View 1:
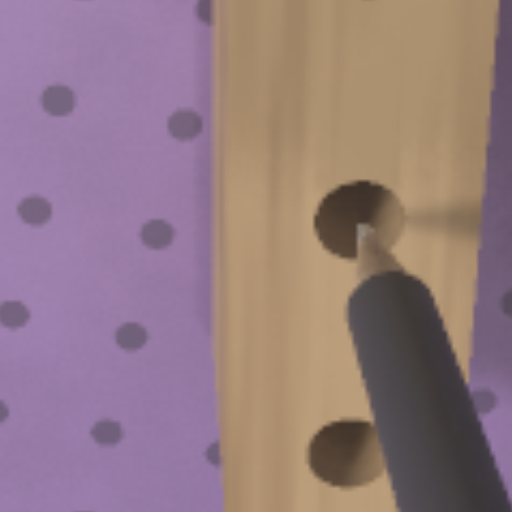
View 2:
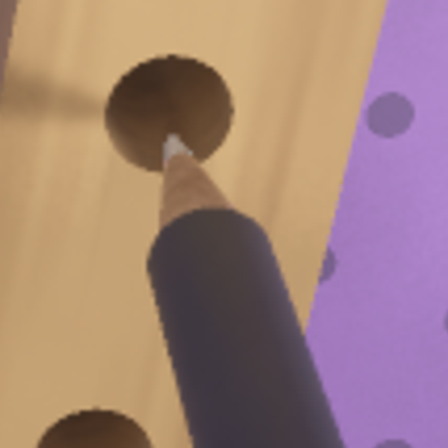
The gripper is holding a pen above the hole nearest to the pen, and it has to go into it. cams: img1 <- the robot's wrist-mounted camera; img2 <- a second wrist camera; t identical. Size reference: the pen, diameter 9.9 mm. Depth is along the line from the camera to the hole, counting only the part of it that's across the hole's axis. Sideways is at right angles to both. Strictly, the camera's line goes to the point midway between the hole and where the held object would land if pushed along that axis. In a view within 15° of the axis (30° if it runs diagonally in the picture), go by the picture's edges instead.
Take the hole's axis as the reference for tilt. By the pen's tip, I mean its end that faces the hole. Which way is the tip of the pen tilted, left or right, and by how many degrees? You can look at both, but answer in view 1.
Left, 2 degrees
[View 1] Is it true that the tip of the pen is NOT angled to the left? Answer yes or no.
no
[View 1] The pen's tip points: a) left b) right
a
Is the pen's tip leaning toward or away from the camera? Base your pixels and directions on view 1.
It's leaning away from the camera.
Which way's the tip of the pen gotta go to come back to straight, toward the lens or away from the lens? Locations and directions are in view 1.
Toward
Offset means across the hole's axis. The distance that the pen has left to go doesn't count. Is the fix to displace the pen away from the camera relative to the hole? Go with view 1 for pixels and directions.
Yes
